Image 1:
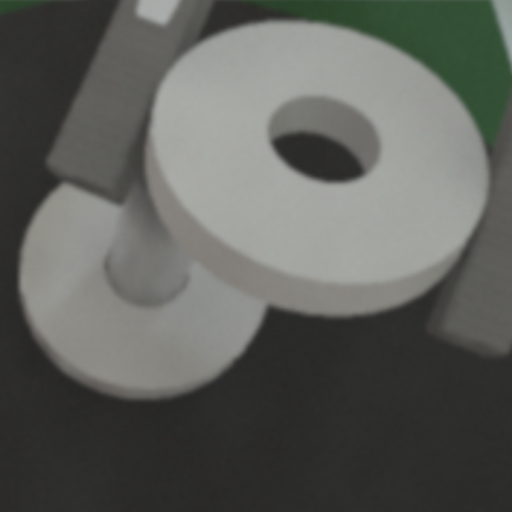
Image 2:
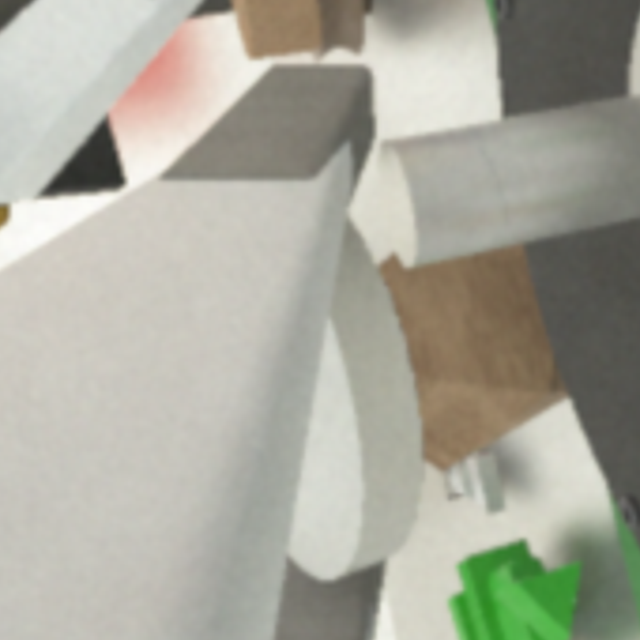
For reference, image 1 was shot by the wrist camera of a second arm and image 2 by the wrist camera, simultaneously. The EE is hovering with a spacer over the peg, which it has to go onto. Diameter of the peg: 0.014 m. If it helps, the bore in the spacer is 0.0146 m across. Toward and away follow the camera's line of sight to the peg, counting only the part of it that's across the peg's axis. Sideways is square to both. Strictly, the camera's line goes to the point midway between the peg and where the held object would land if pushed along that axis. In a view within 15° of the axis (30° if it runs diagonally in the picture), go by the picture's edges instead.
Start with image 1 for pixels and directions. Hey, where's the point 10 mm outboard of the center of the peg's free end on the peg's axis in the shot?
(191, 123)
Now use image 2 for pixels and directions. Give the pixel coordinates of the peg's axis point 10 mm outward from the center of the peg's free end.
(304, 222)
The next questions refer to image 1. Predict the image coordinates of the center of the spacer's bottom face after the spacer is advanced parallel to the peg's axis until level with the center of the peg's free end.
(293, 207)
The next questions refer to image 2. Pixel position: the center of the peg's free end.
(395, 204)
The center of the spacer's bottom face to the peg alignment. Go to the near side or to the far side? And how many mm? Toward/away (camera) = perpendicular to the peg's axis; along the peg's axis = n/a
6.5 mm to the near side
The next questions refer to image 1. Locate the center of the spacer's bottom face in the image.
(312, 173)
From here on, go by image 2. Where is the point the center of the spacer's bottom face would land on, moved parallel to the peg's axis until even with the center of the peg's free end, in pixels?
(413, 345)
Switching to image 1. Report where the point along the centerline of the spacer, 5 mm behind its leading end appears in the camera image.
(321, 146)
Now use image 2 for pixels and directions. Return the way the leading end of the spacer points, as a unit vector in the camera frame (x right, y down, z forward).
[0.83, -0.20, 0.51]
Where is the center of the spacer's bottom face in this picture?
(326, 366)
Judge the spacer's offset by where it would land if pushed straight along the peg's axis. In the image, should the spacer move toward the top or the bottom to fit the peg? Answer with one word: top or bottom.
top
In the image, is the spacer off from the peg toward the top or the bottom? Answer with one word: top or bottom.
bottom
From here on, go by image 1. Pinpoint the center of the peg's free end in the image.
(180, 159)
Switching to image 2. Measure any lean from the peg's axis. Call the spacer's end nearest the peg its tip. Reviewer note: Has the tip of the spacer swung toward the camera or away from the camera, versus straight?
The tip has swung 14° away from the camera.
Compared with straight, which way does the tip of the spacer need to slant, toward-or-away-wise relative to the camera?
Toward the camera
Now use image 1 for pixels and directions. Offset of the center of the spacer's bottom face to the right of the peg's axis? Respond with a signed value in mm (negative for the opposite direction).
+17.0
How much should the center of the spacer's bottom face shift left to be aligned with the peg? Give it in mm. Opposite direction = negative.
+17.0
